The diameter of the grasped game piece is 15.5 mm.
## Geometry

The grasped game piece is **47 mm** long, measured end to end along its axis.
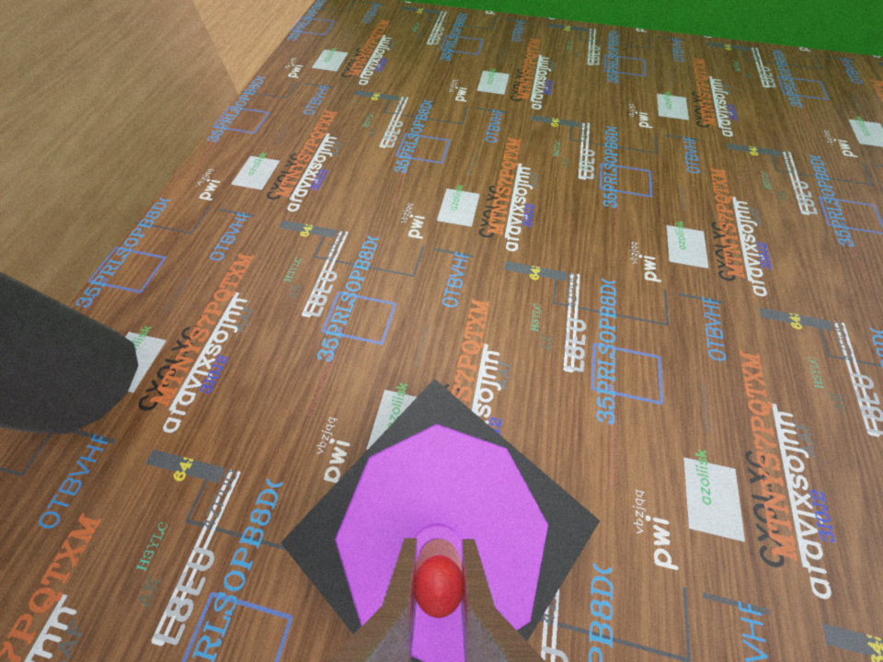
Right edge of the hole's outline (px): (456, 560)
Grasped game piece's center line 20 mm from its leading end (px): (439, 571)
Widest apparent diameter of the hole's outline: 46 px
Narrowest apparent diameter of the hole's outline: 39 px
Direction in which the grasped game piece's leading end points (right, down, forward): [0.00, 0.44, 0.90]
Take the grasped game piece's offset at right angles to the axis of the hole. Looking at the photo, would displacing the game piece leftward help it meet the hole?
Yes
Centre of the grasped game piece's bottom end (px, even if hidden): (439, 562)
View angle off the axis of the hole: 7°
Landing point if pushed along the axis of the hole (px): (439, 555)
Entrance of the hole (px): (437, 560)
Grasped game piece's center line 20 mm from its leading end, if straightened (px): (439, 571)
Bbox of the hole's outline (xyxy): [417, 538, 456, 584]
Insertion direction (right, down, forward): [0.00, 0.44, 0.90]
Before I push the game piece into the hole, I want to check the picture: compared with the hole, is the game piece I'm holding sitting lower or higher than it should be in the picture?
higher
